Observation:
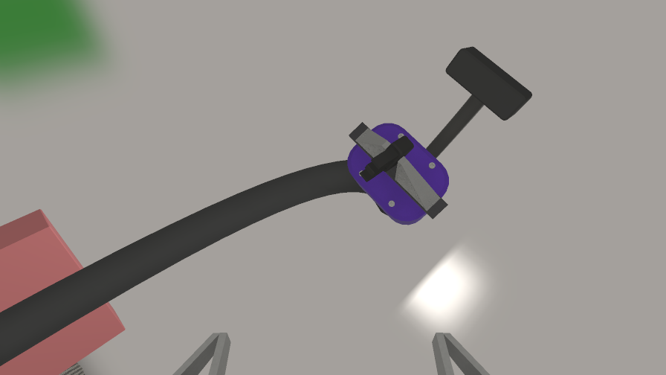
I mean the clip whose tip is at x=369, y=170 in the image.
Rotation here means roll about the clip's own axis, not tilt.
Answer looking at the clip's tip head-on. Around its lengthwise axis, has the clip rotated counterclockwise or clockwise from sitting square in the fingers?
Clockwise
